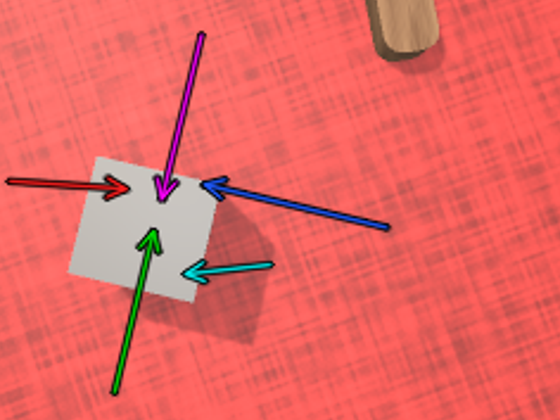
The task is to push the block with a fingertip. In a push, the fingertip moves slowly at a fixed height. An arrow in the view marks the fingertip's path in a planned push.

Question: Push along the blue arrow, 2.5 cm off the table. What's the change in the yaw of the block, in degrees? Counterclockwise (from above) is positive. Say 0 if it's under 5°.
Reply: 18
